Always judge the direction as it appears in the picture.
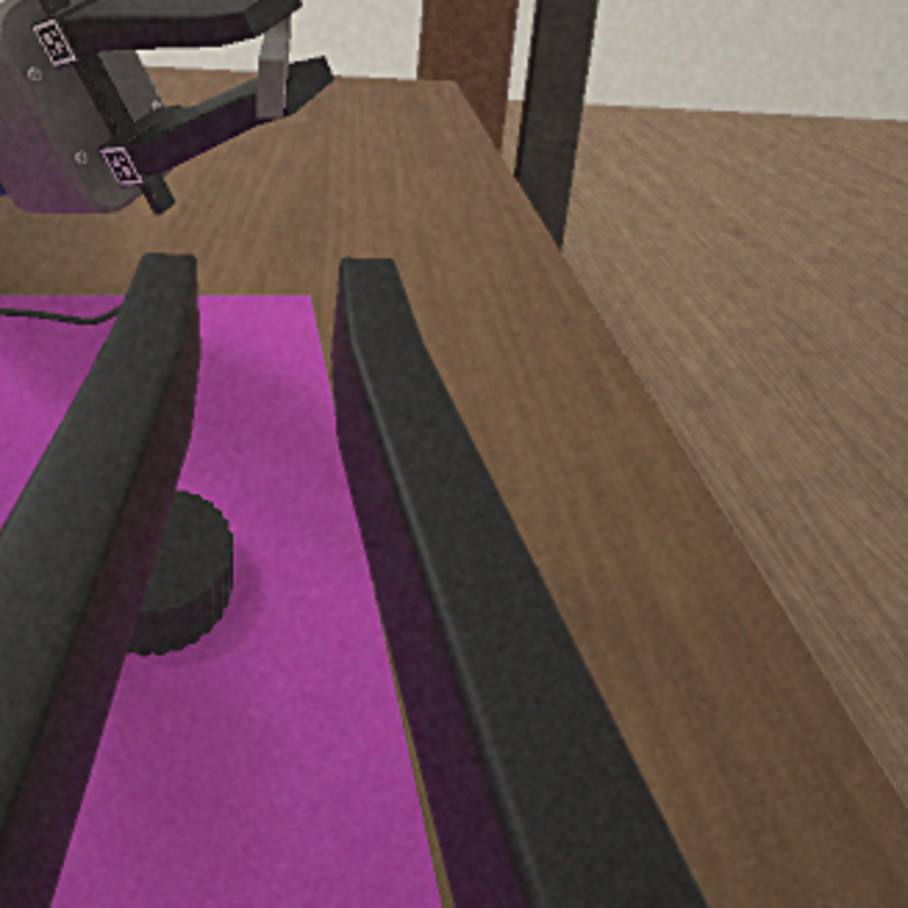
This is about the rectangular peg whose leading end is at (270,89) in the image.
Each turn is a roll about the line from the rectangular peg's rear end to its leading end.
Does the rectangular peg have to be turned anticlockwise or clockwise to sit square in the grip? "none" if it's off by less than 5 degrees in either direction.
anticlockwise
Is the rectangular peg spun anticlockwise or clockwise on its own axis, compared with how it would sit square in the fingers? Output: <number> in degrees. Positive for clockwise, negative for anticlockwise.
25.2
